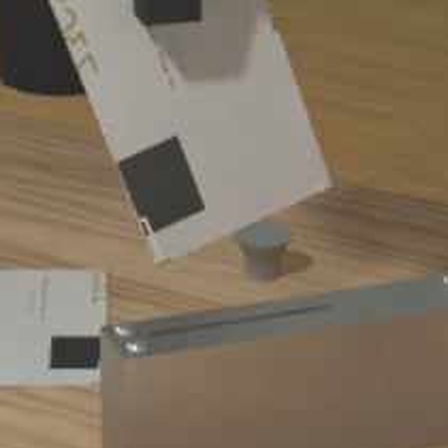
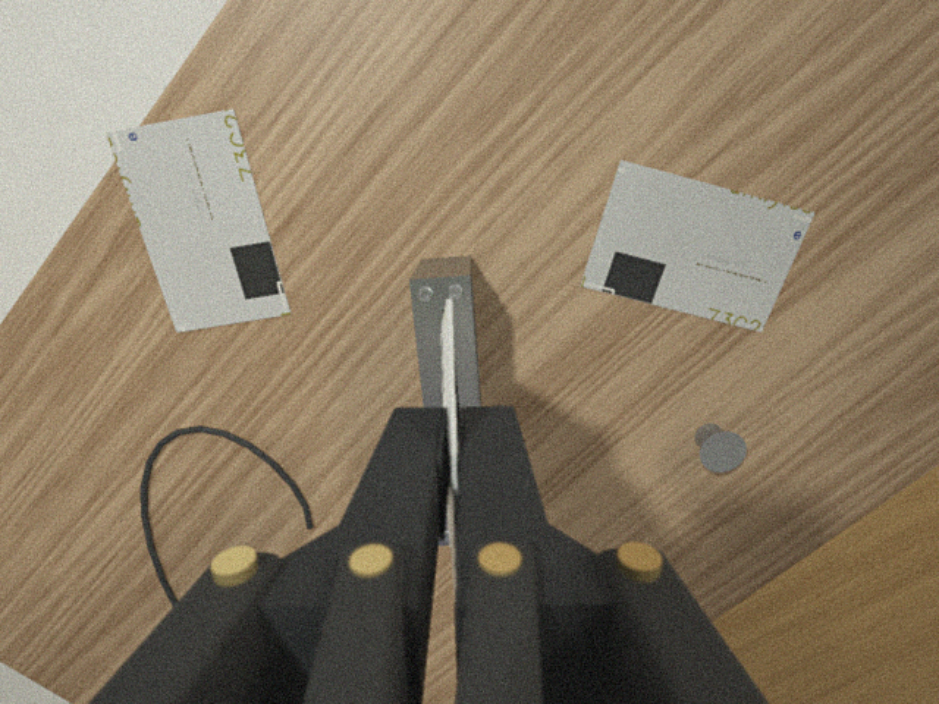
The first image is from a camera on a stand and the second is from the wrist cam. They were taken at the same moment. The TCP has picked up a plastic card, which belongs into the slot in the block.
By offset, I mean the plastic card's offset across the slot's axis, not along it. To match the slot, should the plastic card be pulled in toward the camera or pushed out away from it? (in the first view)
Pushed out
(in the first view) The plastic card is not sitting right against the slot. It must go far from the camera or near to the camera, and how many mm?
Far from the camera, by 1.7 mm.
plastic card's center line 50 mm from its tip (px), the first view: [184, 65]
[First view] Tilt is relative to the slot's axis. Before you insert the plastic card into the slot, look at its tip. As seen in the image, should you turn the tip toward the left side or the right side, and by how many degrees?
The left side, 20 degrees
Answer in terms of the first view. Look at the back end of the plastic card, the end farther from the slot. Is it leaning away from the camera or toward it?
Toward it
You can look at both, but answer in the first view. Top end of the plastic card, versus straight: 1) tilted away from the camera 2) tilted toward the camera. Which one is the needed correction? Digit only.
1
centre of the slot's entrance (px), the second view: [453, 381]
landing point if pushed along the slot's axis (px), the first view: [242, 322]
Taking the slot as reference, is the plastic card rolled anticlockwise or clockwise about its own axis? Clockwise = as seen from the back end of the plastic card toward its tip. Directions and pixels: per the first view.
clockwise
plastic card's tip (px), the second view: [444, 414]
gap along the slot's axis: 30.0 mm
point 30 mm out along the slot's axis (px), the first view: [246, 223]
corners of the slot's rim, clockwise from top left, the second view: [442, 309], [450, 309], [462, 447], [455, 447]
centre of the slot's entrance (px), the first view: [243, 320]
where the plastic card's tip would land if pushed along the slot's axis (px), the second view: [449, 379]
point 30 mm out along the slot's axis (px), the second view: [449, 416]
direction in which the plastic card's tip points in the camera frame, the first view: [0.34, 0.83, 0.45]
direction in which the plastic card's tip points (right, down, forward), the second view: [-0.07, 0.02, 1.00]
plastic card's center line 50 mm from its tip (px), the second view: [448, 435]
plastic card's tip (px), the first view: [245, 226]
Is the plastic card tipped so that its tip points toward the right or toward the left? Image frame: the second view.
Its tip points toward the left.
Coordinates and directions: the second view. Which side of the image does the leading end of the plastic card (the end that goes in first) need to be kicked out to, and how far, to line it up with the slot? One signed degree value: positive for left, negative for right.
-2°
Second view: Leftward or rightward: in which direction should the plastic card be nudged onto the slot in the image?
Rightward
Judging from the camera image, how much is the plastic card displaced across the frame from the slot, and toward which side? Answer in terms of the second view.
1.6 mm toward the left
